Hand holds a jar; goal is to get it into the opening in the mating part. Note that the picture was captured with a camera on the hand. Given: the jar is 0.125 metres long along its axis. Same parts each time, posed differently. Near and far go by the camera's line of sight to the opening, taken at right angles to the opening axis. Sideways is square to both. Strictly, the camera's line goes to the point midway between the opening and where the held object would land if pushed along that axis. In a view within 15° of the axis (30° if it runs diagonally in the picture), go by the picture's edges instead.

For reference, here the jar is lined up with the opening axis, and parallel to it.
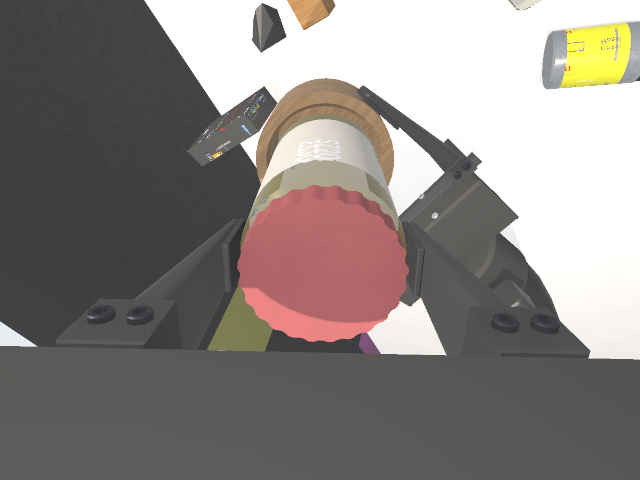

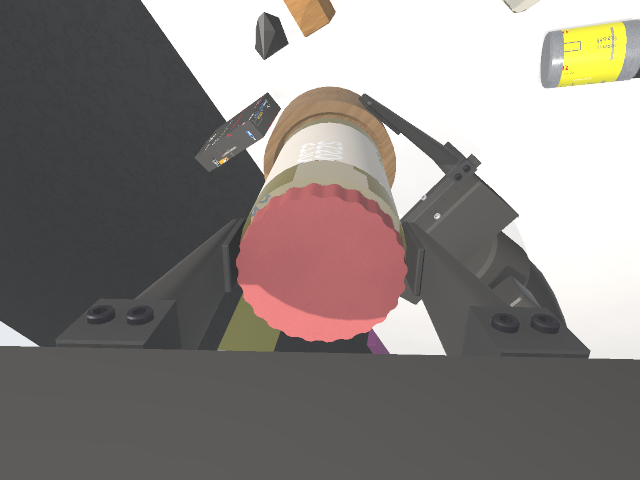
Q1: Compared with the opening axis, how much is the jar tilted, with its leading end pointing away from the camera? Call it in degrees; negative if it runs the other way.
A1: 1
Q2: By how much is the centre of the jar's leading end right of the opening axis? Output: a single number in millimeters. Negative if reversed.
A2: 0.1
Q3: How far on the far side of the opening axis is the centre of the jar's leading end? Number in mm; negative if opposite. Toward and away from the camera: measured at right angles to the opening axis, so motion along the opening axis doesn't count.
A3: -4.3
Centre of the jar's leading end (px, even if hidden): (329, 169)
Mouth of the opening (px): (329, 169)

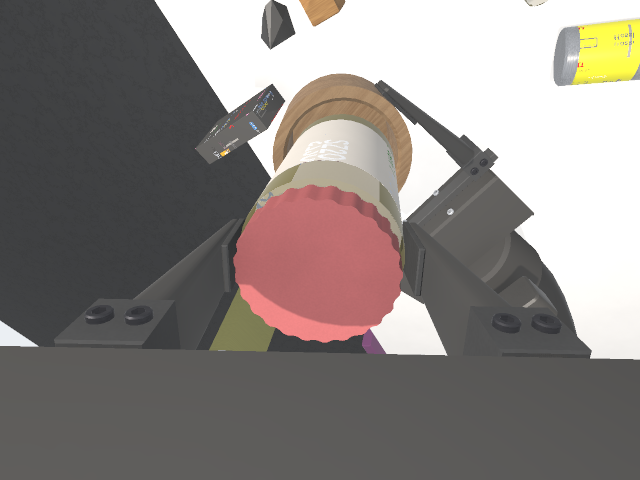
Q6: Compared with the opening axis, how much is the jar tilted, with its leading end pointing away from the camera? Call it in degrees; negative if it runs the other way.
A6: 1
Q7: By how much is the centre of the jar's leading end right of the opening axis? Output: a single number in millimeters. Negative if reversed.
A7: -0.5
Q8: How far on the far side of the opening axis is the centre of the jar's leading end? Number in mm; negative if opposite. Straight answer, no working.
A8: 3.3
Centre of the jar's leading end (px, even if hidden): (342, 166)
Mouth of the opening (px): (342, 159)

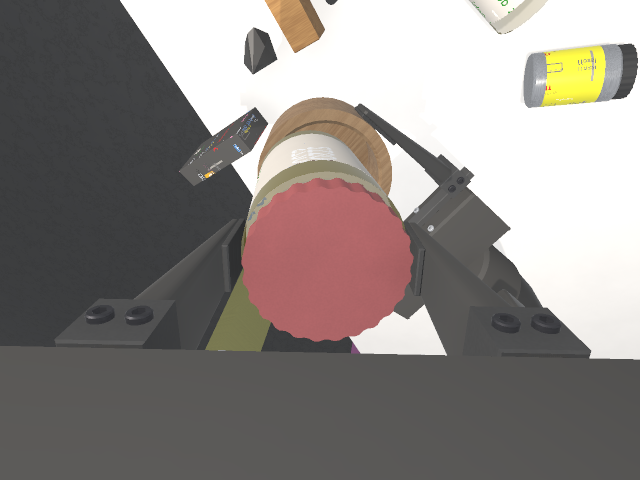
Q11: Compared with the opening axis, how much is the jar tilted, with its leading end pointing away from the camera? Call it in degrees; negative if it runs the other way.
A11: 3
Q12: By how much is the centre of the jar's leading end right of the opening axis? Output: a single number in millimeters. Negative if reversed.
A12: -9.5
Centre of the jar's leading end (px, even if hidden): (310, 181)
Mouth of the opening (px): (324, 179)

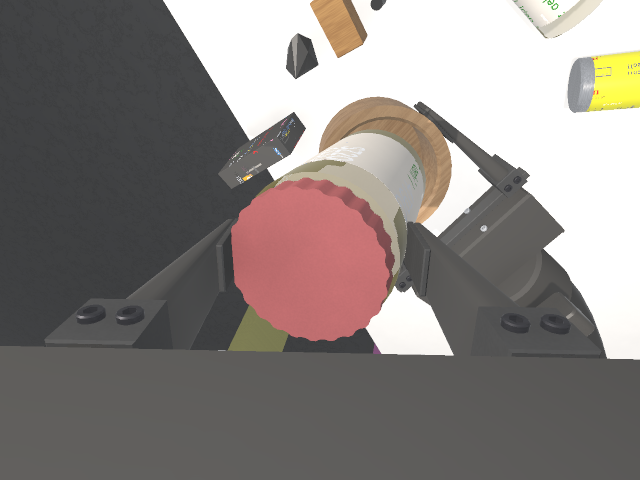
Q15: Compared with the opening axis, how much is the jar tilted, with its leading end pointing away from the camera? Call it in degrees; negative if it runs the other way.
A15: 8
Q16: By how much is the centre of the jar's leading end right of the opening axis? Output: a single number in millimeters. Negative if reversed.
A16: -7.6
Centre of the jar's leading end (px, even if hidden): (373, 181)
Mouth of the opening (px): (383, 175)

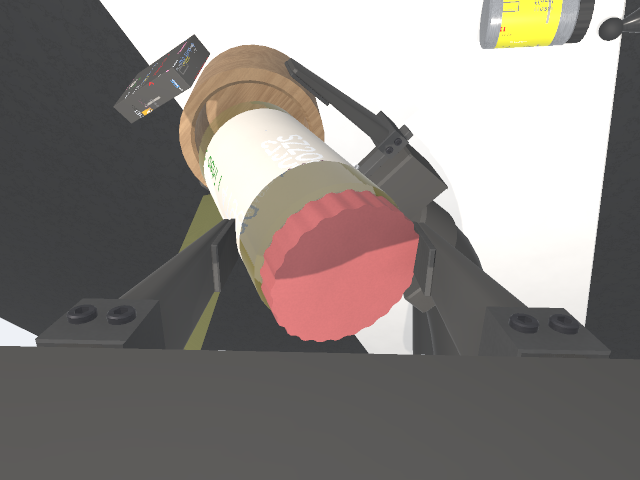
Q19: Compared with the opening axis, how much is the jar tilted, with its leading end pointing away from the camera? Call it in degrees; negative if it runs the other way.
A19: 5
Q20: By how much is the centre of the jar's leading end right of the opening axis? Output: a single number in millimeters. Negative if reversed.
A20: 0.5
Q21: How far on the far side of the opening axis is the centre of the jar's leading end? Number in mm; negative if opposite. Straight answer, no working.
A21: 3.3
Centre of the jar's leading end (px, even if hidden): (253, 155)
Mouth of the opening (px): (253, 142)

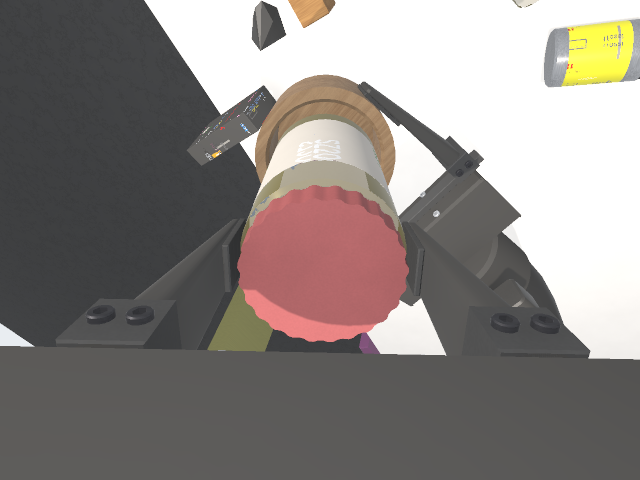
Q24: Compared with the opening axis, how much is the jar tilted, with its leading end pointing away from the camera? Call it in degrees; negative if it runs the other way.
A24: 0
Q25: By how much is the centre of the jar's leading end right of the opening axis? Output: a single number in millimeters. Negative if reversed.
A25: 0.0
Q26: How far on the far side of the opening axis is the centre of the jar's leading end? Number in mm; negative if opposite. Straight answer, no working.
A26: 2.9
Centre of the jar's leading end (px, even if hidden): (324, 165)
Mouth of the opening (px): (324, 160)

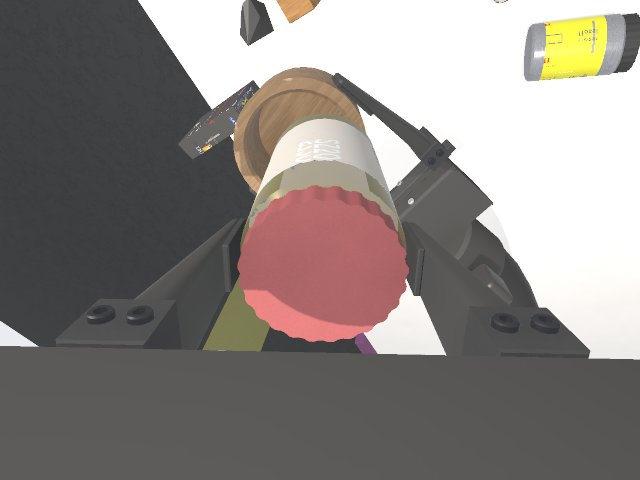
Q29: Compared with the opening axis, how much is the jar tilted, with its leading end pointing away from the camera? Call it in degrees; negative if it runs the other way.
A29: 0
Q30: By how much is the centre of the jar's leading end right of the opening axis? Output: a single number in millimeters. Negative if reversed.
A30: 16.3
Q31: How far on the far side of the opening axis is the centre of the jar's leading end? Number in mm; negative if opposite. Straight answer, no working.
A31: 3.8
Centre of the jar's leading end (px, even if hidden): (324, 165)
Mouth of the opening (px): (300, 148)
